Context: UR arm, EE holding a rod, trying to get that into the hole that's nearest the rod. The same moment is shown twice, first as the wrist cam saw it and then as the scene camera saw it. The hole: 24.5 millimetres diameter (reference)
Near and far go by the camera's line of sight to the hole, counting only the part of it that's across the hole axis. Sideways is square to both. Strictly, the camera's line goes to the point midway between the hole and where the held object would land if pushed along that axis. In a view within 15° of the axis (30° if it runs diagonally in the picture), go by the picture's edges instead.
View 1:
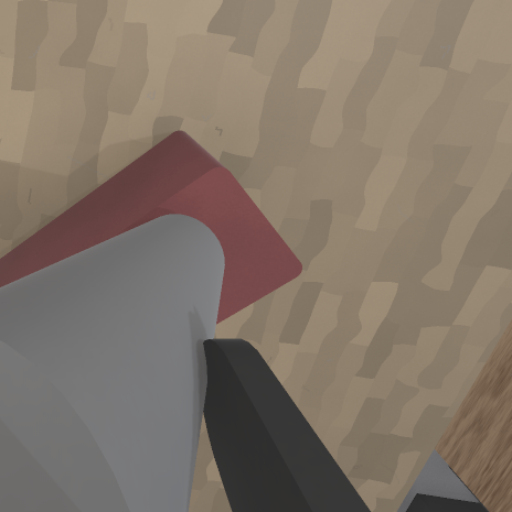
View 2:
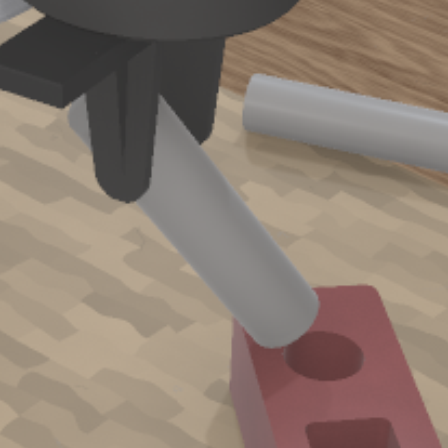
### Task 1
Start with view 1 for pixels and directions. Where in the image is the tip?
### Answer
x=178, y=256
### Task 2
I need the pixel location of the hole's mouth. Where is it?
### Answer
x=164, y=278
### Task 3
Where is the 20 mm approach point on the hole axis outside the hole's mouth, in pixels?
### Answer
x=186, y=330
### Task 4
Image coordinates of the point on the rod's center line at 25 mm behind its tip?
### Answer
x=163, y=275
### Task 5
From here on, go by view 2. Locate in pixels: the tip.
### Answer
x=284, y=316
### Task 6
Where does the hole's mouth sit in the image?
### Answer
x=323, y=355
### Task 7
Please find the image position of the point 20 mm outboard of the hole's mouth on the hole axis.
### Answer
x=329, y=300
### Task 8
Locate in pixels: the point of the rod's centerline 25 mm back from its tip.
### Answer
x=242, y=264
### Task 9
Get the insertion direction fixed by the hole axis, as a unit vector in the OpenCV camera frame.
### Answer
[-0.10, 0.76, 0.64]
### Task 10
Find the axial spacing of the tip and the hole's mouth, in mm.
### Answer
8.4
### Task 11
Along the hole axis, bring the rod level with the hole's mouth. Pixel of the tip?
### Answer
x=283, y=338
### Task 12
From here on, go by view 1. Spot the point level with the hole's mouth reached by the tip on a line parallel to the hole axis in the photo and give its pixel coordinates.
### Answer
x=170, y=238
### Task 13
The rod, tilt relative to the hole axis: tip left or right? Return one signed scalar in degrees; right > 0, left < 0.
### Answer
13
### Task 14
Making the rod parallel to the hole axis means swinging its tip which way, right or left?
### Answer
left
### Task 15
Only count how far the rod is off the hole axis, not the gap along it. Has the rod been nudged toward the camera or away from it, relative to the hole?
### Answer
Toward it
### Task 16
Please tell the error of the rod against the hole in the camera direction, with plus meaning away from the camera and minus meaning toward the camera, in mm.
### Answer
-12.6 mm
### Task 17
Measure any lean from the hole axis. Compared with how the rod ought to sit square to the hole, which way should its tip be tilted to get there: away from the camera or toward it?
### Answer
Toward it
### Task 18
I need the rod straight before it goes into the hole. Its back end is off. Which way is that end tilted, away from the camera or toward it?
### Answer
Toward the camera.
